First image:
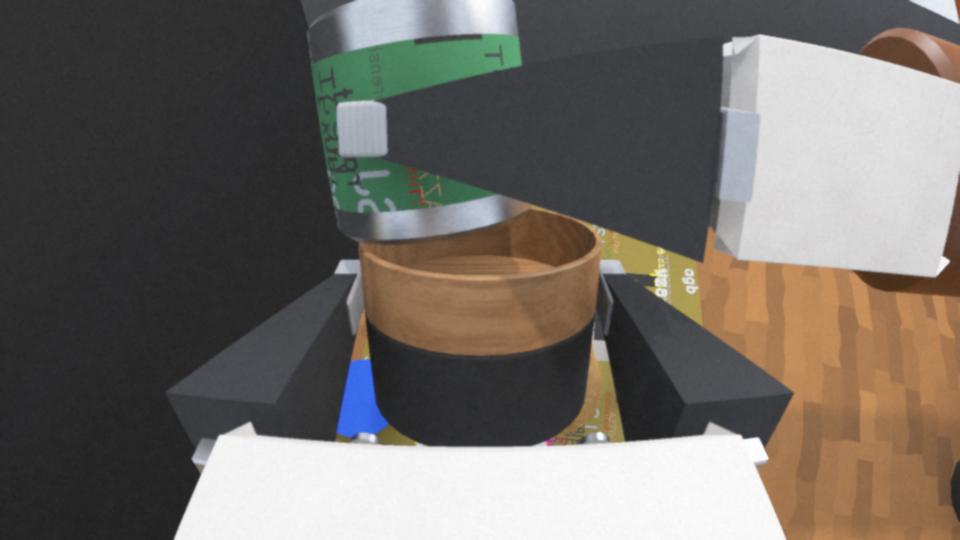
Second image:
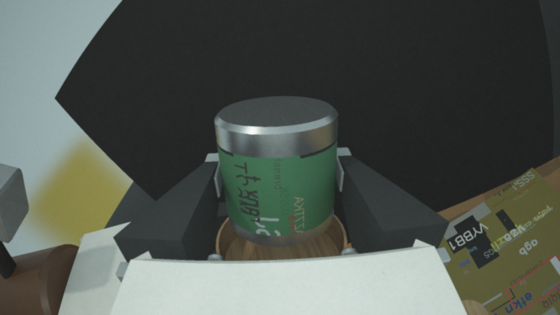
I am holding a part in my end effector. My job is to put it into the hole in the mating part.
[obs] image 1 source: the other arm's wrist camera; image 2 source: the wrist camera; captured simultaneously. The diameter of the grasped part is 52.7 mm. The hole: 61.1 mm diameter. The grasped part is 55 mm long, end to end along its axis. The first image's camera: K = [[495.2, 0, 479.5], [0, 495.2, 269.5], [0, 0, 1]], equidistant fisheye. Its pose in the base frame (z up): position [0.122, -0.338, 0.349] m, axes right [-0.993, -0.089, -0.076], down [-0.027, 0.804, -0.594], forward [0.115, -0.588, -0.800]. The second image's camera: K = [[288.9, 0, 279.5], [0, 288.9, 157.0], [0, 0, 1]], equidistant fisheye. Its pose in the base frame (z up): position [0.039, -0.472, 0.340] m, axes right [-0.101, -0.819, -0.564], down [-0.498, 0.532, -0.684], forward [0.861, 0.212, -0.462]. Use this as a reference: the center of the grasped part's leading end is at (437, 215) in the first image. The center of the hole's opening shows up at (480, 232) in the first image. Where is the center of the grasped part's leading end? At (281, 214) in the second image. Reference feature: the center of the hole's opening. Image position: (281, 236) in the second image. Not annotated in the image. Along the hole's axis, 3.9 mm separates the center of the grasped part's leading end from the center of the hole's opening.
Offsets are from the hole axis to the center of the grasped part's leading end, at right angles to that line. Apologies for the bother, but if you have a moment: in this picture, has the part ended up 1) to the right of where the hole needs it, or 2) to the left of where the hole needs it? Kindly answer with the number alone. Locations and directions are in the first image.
2
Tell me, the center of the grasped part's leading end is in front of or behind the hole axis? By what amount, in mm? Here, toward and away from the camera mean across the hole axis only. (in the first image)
3.2 mm behind
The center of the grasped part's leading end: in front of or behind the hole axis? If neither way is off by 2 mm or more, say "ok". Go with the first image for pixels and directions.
Behind
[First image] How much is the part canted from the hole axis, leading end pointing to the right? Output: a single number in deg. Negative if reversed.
6
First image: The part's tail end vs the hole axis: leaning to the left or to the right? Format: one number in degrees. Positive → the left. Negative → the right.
6
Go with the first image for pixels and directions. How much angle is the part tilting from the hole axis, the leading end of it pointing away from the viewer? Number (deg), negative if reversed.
-1
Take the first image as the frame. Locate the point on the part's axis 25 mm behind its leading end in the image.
(424, 123)
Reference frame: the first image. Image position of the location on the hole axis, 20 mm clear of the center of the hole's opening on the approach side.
(480, 157)
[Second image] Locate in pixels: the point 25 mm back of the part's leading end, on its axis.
(278, 171)
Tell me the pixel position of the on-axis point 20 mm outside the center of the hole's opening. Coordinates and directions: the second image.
(279, 205)
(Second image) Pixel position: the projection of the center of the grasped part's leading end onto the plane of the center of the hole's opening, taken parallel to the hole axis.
(281, 220)
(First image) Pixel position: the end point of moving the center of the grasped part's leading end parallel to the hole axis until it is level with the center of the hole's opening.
(437, 229)
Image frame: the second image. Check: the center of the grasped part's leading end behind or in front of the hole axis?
Behind
